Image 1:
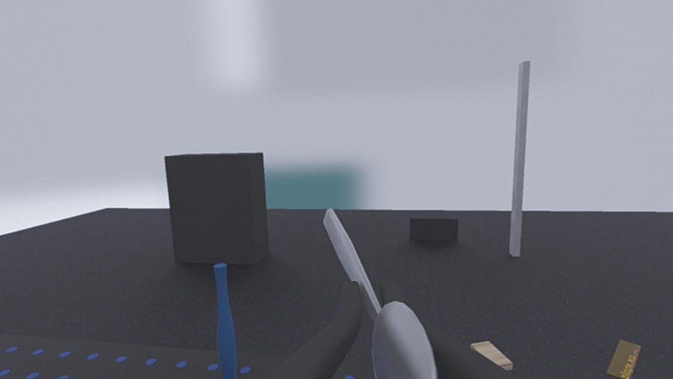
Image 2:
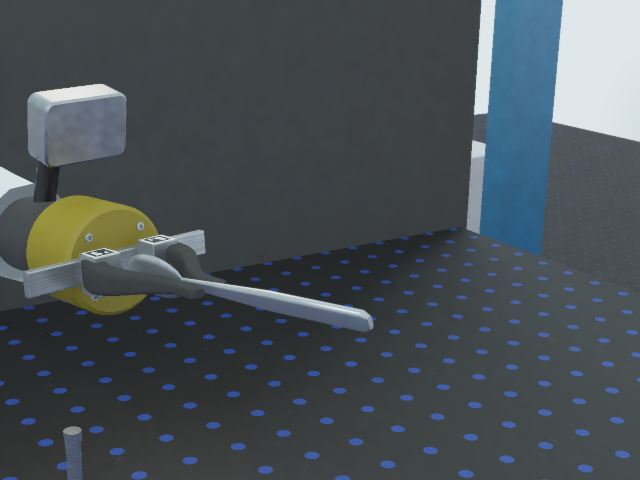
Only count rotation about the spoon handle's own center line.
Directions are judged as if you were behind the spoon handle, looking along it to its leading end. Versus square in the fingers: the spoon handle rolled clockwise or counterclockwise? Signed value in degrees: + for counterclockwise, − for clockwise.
-19
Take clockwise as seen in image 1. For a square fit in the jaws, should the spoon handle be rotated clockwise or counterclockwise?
Counterclockwise
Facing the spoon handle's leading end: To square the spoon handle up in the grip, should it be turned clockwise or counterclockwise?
Clockwise
